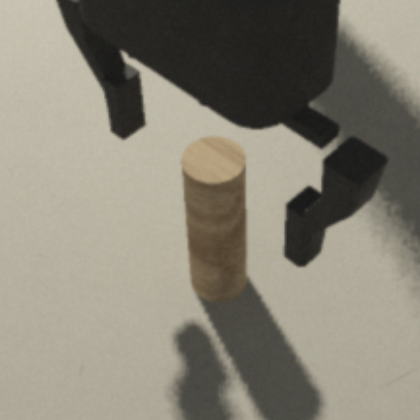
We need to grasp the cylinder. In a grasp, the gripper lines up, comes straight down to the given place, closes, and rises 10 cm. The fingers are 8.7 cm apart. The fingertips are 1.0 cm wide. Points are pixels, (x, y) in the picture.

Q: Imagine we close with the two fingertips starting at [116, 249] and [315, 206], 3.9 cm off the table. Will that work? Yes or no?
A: Yes
